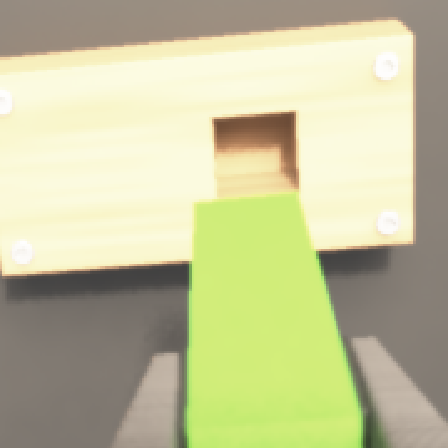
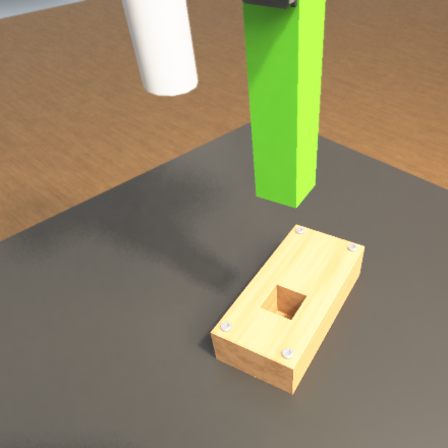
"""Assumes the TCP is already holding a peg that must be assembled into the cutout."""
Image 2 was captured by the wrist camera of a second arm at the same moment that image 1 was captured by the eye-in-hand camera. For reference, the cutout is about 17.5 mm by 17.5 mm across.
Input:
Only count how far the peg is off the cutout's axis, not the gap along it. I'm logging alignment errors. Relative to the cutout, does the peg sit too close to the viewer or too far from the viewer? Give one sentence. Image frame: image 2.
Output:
It sits too far from the viewer.

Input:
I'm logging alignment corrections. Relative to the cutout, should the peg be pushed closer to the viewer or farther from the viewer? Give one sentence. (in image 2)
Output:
It should be pushed closer to the viewer.

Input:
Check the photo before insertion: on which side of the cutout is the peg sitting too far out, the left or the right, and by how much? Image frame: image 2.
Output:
The right, 1.6 mm

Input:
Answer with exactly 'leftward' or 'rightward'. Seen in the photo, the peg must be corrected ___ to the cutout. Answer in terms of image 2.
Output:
leftward

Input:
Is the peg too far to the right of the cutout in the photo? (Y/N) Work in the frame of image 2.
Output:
Y
